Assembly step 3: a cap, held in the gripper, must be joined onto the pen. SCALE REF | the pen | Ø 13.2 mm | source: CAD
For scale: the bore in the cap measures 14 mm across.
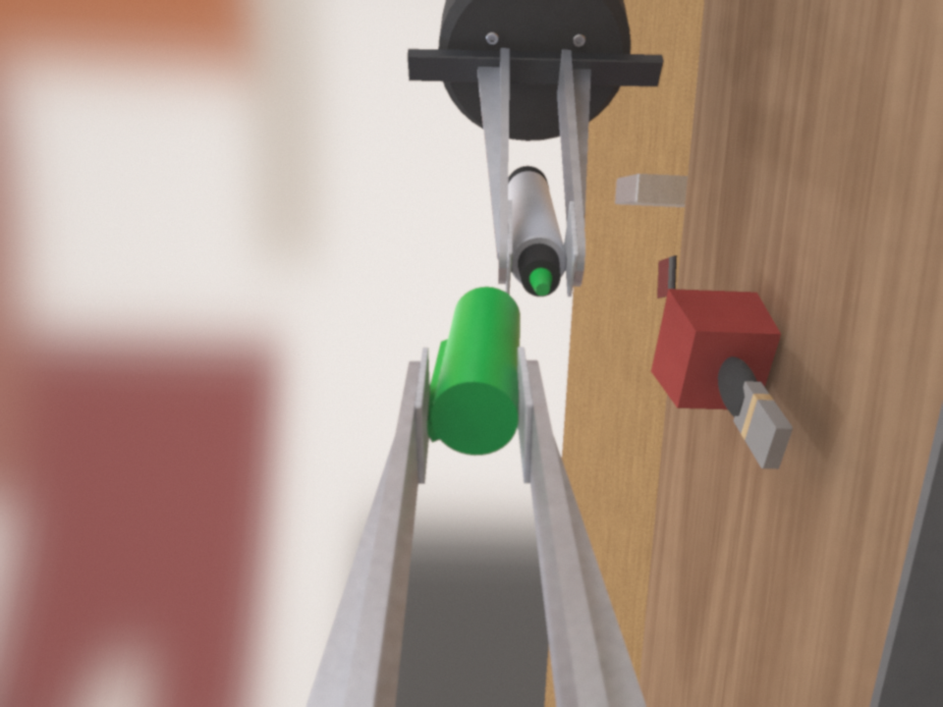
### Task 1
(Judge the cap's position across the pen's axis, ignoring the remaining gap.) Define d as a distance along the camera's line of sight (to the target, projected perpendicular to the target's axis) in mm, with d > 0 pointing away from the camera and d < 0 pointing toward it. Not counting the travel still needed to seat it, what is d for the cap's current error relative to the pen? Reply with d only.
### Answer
-2.1
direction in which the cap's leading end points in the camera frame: [0.07, -0.46, 0.88]
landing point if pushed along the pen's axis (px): (488, 286)
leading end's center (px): (487, 317)
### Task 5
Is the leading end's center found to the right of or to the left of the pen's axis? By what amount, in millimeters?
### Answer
15.5 mm left
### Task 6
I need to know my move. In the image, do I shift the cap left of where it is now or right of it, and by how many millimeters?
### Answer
Right of it, 15.5 mm
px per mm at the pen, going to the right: 3.5
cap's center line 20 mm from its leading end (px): (482, 352)
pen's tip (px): (542, 289)
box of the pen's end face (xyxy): [535, 283, 549, 296]
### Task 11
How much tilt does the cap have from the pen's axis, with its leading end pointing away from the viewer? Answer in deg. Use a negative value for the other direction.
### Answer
0
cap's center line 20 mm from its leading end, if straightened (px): (486, 352)
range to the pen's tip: 20.6 cm
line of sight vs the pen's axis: 22 degrees
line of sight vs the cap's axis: 25 degrees
